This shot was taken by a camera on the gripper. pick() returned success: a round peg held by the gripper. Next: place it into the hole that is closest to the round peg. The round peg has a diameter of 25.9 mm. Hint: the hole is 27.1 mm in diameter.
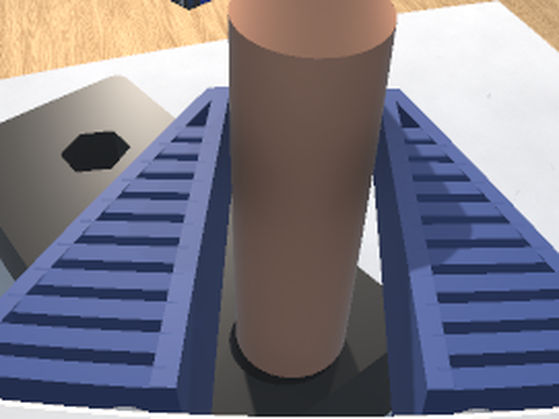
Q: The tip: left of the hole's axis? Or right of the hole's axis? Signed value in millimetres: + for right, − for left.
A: 1.3
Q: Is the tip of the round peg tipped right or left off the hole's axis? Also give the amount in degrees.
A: left, 2°
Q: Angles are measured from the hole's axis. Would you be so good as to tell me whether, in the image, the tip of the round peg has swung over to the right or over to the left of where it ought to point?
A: It has swung 2° over to the left.
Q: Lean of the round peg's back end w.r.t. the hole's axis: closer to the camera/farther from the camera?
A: closer
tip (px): [290, 330]
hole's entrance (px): [285, 338]
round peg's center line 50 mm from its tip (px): [300, 183]
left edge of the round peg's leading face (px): [236, 329]
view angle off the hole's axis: 37°
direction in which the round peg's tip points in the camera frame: [-0.06, 0.74, 0.67]
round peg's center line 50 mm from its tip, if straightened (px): [289, 167]
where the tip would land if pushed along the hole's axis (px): [290, 339]
